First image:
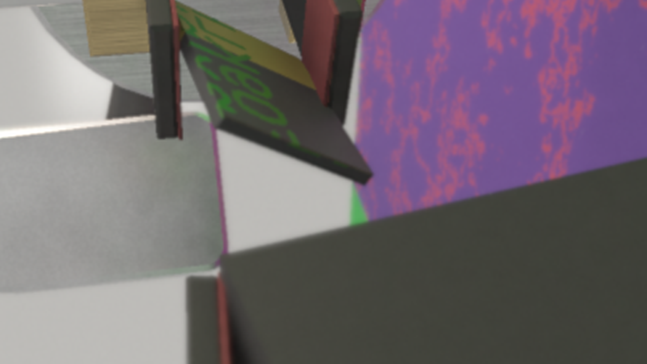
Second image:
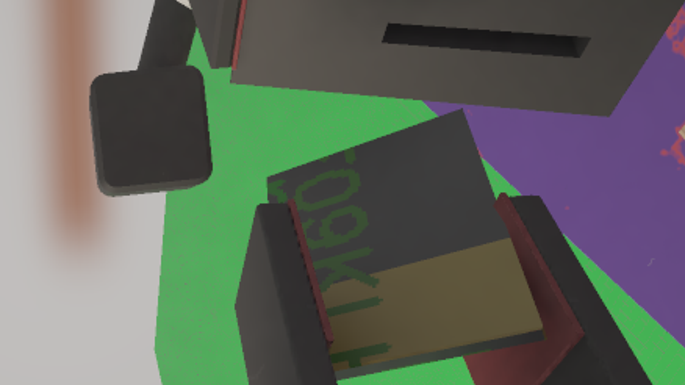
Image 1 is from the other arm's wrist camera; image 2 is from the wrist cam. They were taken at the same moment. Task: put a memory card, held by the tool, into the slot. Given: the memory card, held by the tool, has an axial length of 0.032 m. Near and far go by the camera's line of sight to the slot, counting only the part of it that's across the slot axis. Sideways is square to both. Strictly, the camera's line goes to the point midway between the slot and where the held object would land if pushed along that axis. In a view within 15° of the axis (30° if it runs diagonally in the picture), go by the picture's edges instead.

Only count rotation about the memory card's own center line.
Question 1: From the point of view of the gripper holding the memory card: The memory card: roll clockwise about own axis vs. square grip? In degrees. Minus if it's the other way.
-32
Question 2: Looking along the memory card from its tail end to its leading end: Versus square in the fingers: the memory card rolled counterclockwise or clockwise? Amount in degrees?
32° counterclockwise
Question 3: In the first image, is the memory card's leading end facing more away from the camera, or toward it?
Toward
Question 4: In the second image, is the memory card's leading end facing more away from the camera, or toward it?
Away
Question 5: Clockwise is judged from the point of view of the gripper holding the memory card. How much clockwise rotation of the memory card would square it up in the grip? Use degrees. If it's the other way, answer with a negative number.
32
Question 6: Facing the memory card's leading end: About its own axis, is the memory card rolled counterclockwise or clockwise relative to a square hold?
Clockwise
